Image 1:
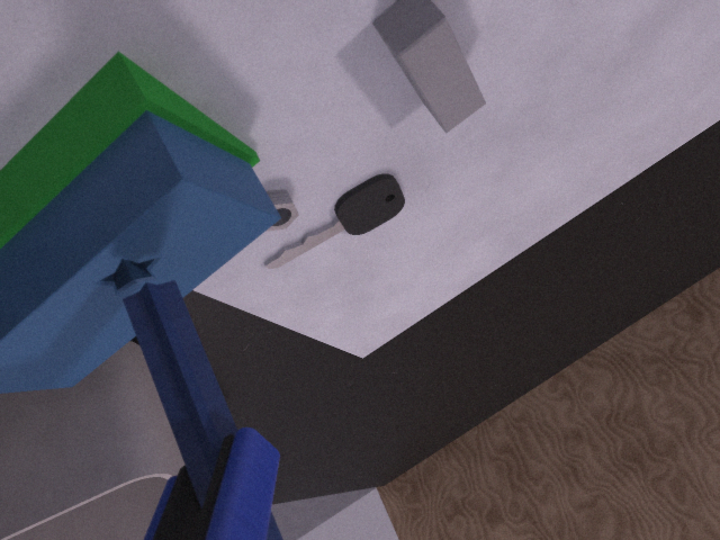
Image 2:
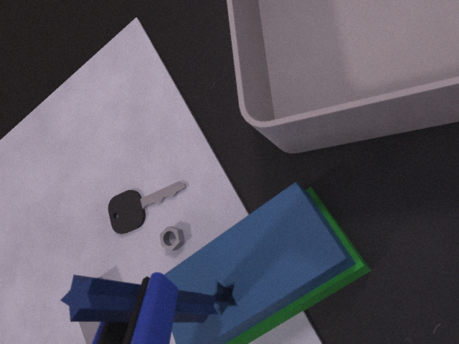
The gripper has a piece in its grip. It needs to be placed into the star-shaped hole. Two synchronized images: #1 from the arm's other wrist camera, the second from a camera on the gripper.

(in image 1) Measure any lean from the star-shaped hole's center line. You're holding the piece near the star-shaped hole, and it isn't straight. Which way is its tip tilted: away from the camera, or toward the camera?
toward
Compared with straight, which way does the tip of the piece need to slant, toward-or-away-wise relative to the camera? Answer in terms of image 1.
Away from the camera
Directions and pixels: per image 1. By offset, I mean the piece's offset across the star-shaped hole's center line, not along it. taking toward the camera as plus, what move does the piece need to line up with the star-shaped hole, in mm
-5 mm
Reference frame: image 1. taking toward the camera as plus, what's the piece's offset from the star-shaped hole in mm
+5 mm
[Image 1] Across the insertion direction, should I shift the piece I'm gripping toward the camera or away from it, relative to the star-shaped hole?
I should shift it away from the camera.
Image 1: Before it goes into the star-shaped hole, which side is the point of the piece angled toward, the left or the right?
It's angled toward the right.
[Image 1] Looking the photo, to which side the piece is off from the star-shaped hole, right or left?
Right
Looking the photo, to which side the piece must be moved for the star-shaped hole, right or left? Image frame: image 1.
Left
